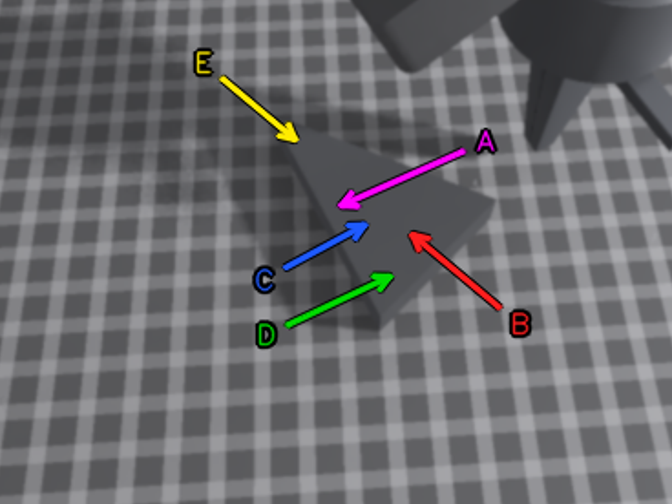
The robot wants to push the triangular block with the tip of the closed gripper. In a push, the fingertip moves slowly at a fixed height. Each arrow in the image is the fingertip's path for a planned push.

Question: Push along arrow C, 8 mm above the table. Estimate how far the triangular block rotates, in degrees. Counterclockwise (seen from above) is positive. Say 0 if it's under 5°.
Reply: 0

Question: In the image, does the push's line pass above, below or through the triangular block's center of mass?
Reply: Through it

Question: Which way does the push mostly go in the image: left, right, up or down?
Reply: right

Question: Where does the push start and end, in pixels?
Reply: From (285, 267) to (364, 225)
